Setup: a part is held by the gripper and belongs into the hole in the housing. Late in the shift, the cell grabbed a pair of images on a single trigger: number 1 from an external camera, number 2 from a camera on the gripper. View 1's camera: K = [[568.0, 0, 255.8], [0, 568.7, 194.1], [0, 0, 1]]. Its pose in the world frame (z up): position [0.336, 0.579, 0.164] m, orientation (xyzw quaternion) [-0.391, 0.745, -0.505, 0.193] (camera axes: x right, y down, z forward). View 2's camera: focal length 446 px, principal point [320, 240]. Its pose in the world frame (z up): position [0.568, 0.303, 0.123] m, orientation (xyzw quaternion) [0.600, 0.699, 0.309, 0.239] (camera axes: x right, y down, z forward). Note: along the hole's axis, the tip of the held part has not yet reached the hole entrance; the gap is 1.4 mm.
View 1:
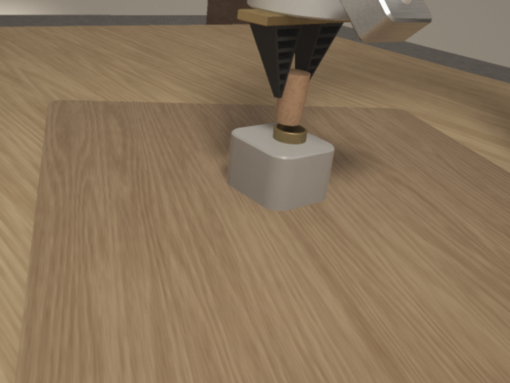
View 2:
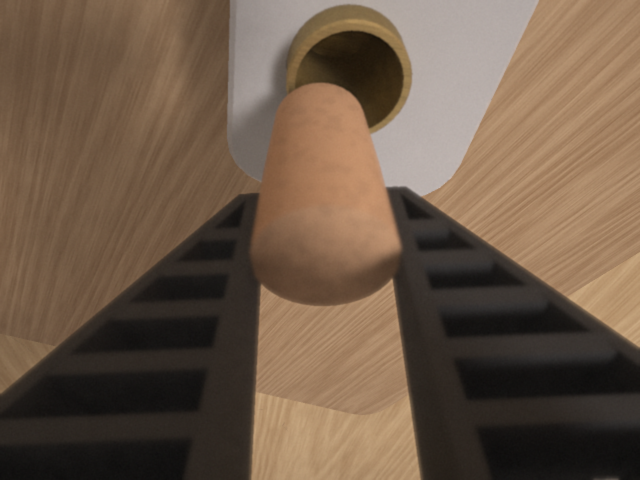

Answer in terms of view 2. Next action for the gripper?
Shift the part 6 mm to the right and 6 mm toward the viewer. Then push it straight in.
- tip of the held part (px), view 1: [288, 121]
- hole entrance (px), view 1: [290, 128]
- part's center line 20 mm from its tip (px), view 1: [292, 93]
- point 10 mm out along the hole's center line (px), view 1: [292, 114]
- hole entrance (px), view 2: [349, 86]
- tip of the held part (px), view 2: [319, 125]
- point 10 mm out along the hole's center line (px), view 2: [354, 114]
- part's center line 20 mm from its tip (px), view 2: [322, 192]
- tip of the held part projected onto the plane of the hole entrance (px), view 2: [319, 121]
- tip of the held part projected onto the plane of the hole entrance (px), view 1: [287, 123]
